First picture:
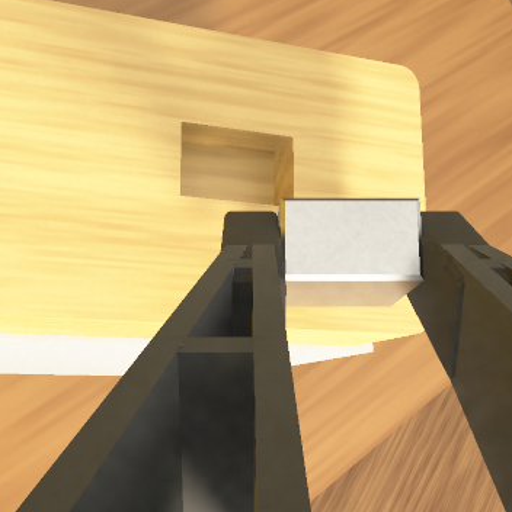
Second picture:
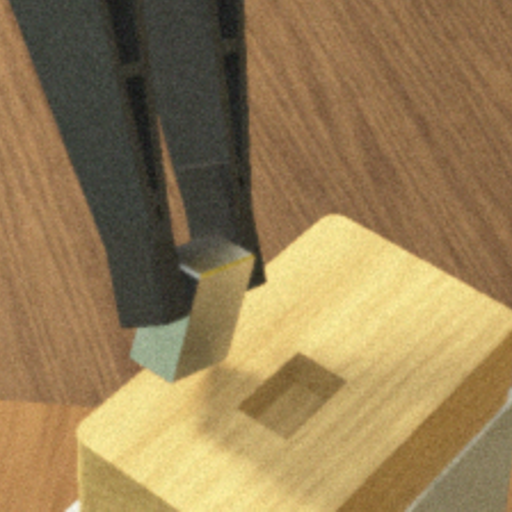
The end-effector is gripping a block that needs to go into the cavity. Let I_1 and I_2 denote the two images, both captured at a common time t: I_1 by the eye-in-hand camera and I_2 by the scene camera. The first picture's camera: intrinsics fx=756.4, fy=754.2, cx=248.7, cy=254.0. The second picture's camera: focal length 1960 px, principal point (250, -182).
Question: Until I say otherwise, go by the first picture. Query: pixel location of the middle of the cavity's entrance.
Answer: (238, 165)
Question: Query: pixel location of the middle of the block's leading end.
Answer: (331, 273)
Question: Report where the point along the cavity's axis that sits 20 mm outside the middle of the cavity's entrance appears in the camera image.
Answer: (282, 125)
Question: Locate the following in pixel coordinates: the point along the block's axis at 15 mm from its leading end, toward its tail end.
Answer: (342, 254)
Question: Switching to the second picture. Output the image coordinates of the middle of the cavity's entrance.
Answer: (292, 394)
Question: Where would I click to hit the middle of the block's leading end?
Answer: (178, 360)
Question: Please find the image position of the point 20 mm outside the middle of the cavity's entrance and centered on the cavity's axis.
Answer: (296, 327)
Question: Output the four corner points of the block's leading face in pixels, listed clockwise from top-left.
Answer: (133, 360), (186, 337), (222, 360), (170, 384)
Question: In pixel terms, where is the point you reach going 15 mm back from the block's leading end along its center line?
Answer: (195, 298)
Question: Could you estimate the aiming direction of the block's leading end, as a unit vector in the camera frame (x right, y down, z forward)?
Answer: [-0.24, 0.94, 0.24]
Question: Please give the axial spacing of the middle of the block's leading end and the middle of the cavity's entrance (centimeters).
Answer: 0.77 cm
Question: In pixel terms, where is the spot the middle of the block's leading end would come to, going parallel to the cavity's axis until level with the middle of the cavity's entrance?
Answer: (178, 386)
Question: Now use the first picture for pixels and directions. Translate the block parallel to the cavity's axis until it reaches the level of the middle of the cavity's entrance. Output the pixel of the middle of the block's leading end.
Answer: (312, 280)
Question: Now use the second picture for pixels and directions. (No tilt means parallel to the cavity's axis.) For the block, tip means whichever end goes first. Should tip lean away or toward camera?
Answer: away
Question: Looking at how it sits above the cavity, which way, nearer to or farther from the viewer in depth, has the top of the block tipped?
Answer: Away from the viewer
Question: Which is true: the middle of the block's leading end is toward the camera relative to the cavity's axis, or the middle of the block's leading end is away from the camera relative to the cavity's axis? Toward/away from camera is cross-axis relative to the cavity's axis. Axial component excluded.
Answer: away
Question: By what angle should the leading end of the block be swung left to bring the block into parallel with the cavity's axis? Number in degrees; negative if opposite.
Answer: -12.4
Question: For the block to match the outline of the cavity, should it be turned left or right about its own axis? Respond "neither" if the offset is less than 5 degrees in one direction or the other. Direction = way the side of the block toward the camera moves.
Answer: neither
